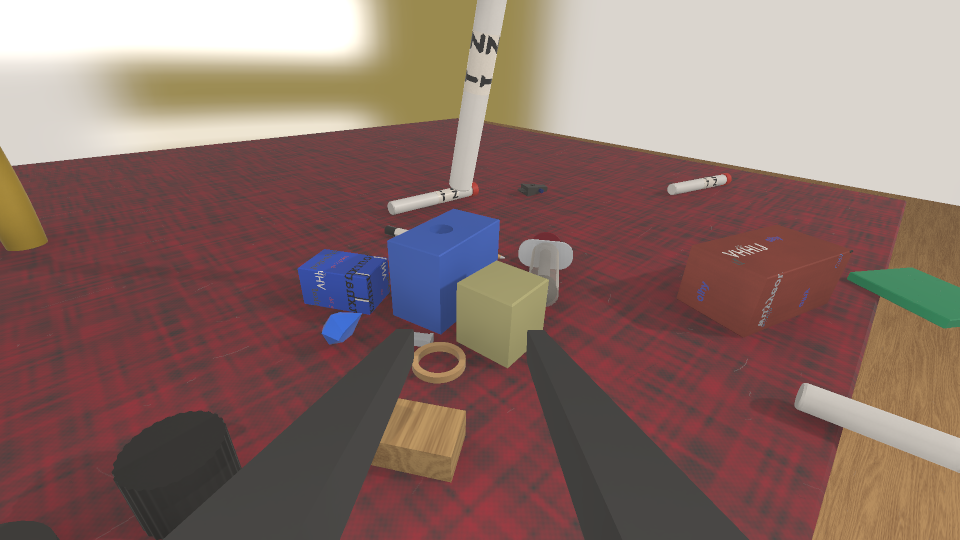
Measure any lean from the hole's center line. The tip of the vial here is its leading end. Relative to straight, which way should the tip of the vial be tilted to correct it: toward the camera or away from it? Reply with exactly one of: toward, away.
toward
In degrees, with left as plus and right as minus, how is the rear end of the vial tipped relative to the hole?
-8°
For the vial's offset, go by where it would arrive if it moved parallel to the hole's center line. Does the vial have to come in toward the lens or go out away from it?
in
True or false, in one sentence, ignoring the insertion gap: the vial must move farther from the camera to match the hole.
False, it must not move farther from the camera.
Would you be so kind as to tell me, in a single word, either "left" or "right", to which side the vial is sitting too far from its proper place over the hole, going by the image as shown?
right
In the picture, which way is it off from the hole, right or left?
right
